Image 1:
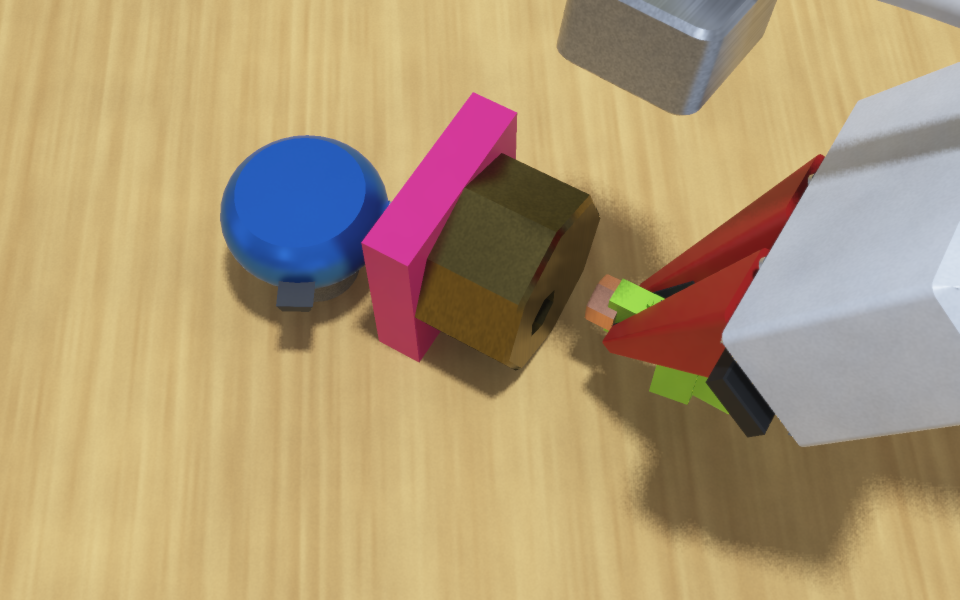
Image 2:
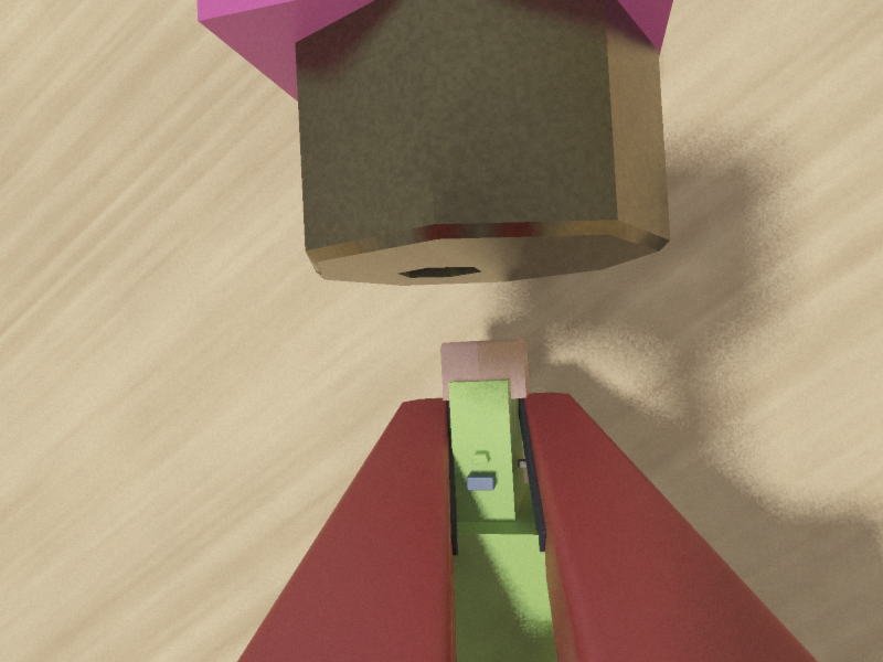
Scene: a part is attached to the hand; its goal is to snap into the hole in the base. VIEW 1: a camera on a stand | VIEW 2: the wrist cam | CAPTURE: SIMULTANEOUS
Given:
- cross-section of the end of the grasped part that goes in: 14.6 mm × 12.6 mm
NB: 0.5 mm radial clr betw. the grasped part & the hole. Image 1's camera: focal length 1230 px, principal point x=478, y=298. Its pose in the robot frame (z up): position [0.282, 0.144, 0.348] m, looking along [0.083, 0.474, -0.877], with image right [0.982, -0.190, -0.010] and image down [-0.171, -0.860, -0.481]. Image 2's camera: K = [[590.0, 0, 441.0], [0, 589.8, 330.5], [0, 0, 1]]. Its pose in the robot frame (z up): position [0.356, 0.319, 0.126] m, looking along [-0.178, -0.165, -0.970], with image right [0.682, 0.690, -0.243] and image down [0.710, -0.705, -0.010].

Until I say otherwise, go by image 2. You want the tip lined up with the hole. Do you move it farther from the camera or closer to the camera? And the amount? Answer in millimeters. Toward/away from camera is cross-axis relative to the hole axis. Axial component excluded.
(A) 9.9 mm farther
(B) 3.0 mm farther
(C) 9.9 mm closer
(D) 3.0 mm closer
A

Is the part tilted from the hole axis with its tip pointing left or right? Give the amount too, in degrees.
0.0°
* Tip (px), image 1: x=595, y=295
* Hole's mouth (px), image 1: x=543, y=313
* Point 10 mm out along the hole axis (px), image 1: x=572, y=328
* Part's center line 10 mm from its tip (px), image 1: x=625, y=311
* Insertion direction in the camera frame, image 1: [-0.86, -0.44, 0.25]
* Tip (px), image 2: x=484, y=340
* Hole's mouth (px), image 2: x=440, y=272
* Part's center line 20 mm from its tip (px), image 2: x=491, y=468
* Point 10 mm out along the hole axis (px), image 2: x=443, y=329
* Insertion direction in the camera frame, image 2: [-0.05, -1.00, 0.02]
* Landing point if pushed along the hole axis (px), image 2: x=479, y=262
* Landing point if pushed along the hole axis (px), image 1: x=558, y=277
